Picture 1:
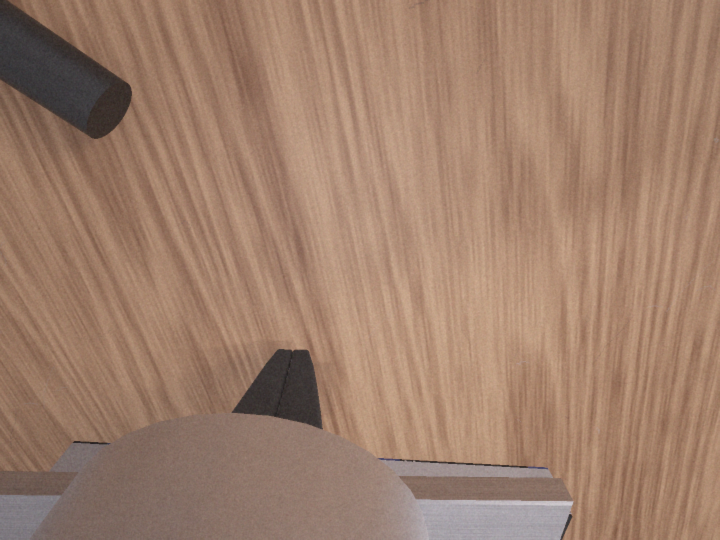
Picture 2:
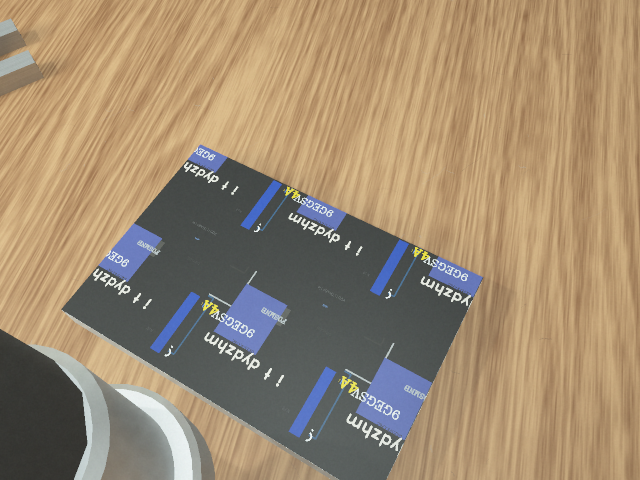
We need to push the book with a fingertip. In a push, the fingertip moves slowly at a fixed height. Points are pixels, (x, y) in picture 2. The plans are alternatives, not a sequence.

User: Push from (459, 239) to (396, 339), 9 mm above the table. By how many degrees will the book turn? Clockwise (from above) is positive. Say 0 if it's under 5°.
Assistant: 22

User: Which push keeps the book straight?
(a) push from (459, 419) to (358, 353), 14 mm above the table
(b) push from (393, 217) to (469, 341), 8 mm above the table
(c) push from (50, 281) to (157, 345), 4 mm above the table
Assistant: (a)

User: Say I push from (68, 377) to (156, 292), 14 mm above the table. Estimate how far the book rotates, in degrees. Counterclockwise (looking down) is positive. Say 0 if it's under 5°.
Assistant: -15

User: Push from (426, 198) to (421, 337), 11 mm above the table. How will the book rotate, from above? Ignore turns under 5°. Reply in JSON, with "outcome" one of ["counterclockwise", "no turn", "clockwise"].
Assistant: {"outcome": "clockwise"}

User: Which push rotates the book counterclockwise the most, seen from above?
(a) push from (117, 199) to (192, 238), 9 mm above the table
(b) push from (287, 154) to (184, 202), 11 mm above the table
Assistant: (b)
